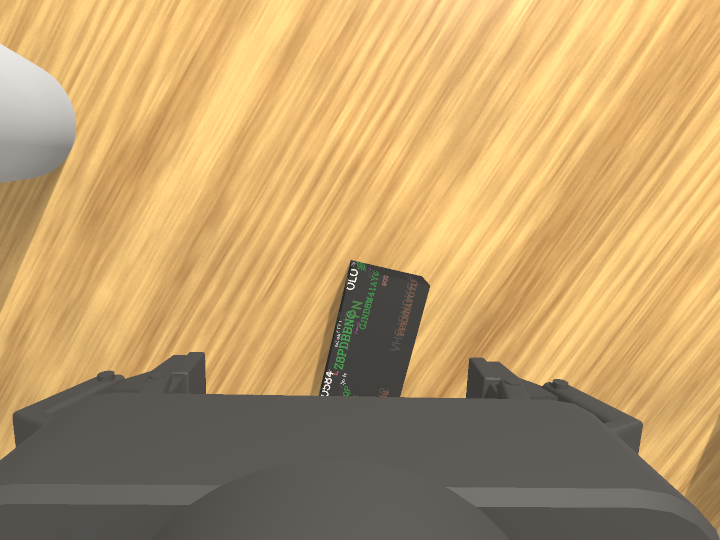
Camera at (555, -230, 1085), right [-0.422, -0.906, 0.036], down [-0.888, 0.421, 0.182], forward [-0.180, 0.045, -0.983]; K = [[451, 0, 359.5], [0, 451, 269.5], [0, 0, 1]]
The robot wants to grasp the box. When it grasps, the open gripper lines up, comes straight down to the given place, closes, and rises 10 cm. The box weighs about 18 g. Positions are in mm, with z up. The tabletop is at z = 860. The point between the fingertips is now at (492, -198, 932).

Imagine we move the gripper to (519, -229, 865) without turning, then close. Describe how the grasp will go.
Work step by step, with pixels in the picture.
Open fingertips: (277, 249) and (467, 255)
Their height above the table: 5 mm
Way in: clear.
The fingers overlap it by 17 mm from their tips.
They meet a corner or a slope.
That's too steep for friction to hold.
Answer: It slips out as the fingers close.

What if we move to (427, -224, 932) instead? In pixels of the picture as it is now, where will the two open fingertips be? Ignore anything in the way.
(350, 497) and (591, 499)

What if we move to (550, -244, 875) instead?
(272, 178) and (476, 186)

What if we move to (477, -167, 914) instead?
(170, 424) and (400, 427)

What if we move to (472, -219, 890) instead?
(297, 360) and (501, 364)
